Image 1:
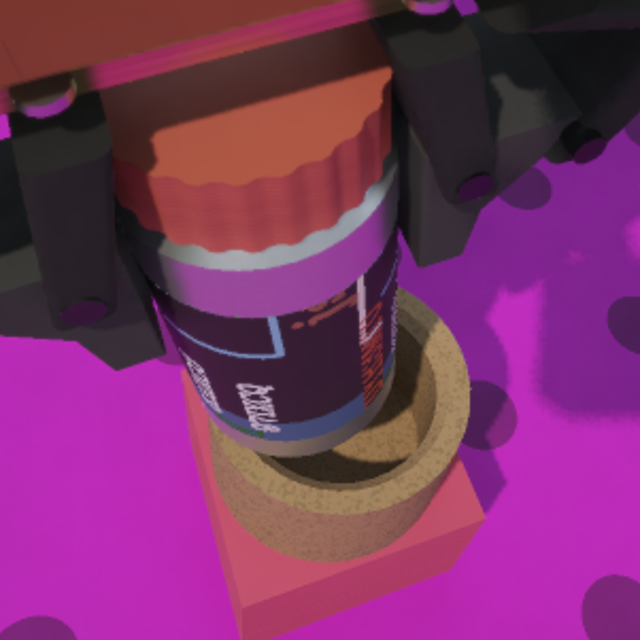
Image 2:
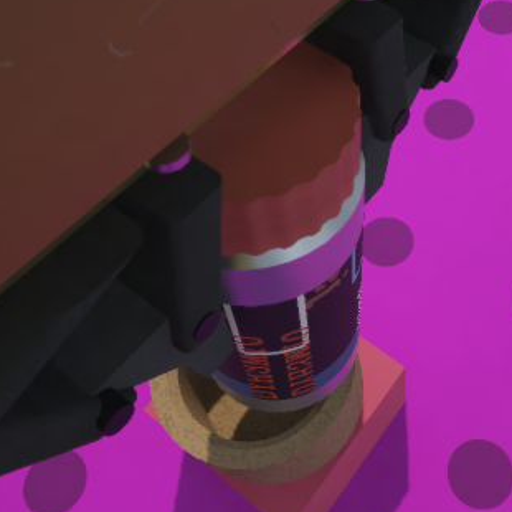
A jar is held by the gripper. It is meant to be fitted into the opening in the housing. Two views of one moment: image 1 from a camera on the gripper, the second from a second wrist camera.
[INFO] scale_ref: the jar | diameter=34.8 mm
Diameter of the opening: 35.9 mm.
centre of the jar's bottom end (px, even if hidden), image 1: (297, 364)
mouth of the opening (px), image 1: (341, 382)
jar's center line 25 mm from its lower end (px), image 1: (283, 296)
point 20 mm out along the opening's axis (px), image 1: (352, 327)
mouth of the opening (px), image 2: (252, 358)
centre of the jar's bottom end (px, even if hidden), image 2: (282, 339)
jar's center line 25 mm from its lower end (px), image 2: (272, 286)
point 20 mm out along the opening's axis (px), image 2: (231, 331)
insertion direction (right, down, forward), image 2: [0.06, 0.47, 0.88]
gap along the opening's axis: 4 mm
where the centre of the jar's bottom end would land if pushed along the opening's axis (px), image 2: (285, 344)
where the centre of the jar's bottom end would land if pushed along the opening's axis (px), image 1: (296, 373)
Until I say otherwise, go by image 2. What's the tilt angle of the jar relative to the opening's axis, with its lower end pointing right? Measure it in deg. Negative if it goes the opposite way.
-4.8
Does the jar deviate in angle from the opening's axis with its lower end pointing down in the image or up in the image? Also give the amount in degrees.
6.3 degrees down
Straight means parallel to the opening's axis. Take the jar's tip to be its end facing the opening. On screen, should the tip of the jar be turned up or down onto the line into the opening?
up
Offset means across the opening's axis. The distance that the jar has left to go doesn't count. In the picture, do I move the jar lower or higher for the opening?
Move it lower in the picture.
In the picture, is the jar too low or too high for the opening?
It's too high in the picture.
